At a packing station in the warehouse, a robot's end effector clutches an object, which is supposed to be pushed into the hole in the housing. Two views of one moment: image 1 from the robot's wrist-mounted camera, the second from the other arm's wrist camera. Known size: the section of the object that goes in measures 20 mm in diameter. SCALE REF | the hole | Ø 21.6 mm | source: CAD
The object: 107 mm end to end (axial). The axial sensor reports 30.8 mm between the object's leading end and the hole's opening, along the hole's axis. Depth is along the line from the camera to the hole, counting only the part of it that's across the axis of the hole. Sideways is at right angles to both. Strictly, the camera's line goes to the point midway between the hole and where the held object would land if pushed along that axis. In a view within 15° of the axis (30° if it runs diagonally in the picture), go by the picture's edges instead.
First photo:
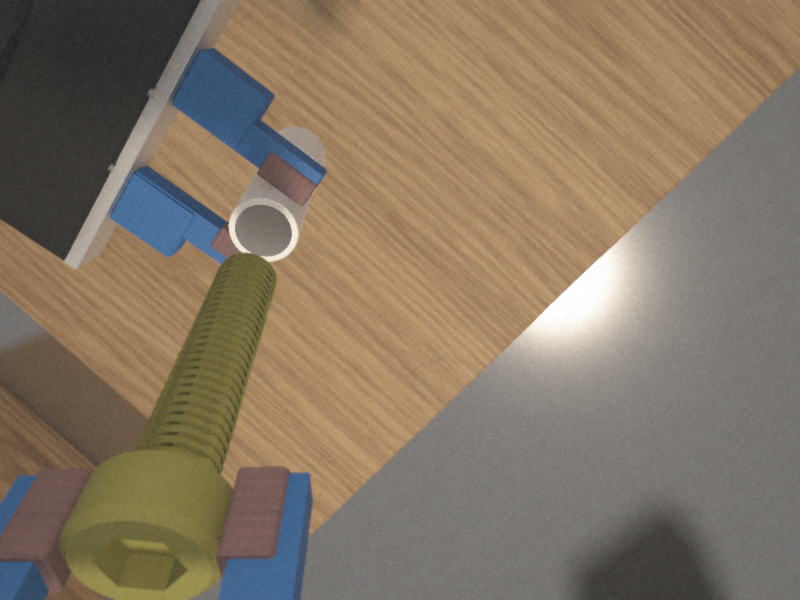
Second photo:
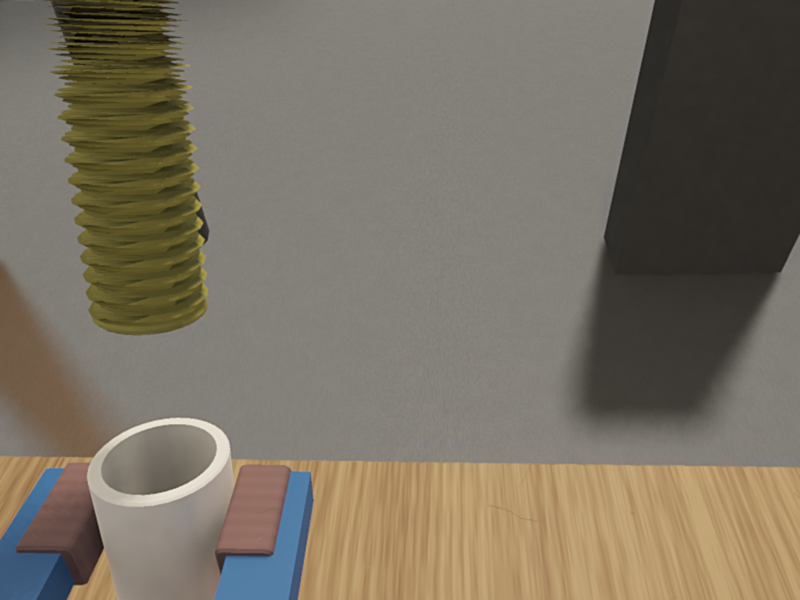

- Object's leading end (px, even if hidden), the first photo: [248, 276]
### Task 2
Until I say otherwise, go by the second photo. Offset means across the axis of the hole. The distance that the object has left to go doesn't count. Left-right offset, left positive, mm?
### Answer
-3 mm
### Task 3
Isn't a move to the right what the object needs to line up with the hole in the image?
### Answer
No
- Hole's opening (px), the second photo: [160, 456]
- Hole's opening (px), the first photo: [263, 231]
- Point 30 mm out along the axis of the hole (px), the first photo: [247, 268]
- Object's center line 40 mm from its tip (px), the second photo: [123, 74]
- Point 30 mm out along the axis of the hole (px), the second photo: [135, 320]
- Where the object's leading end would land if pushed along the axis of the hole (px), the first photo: [264, 238]
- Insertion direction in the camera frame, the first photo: [-0.01, -0.51, 0.86]
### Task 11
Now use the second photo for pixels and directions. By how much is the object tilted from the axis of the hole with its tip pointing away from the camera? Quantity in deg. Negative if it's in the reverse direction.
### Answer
-0.6
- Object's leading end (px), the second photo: [151, 312]
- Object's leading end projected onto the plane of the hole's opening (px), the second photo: [175, 451]
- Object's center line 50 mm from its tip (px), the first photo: [212, 372]
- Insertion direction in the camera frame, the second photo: [-0.02, 0.91, 0.42]
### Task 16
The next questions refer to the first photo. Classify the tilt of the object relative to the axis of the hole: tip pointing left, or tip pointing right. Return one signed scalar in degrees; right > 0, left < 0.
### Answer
-1.3
